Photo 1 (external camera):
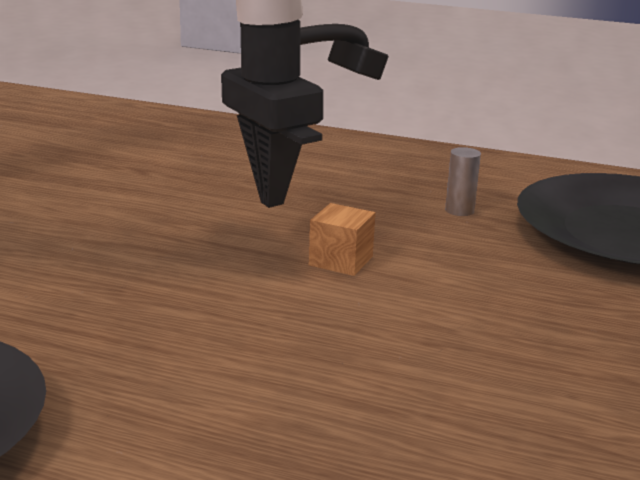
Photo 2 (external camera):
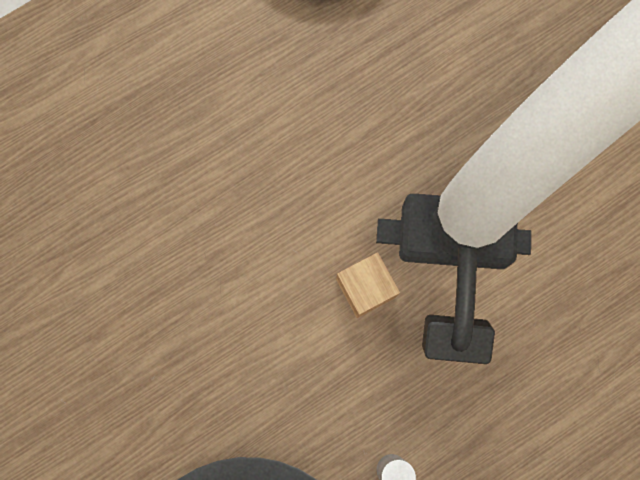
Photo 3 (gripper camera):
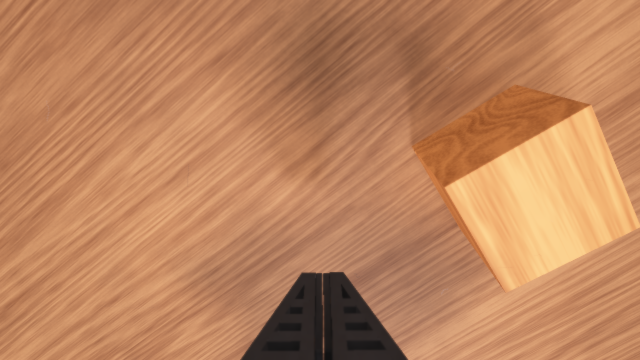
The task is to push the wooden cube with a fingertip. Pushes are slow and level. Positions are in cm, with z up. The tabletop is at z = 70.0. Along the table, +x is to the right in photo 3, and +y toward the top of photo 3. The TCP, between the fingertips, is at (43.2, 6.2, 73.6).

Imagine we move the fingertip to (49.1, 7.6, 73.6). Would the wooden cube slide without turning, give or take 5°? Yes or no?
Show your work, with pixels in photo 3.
The push goes from (322, 291) to (511, 254).
In photo 3, it goes mostly right.
The center of mass is at (510, 181). Projected to the push's height, it's at (534, 199).
The push's line passes below the center of mass.
Pushing right, below the center of mass, turns it counterclockwise.
Answer: No

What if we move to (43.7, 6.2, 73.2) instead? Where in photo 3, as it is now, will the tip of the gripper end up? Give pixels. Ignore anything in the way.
(337, 284)
